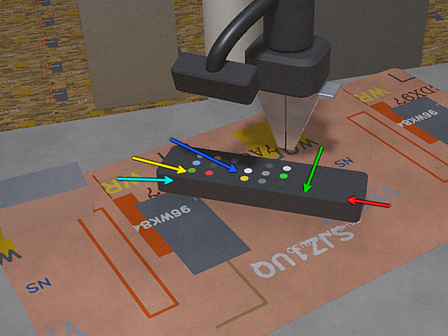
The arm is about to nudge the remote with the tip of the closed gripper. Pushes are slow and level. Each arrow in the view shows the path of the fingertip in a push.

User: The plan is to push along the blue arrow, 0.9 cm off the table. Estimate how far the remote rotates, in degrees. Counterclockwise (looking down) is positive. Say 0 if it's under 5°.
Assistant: 9
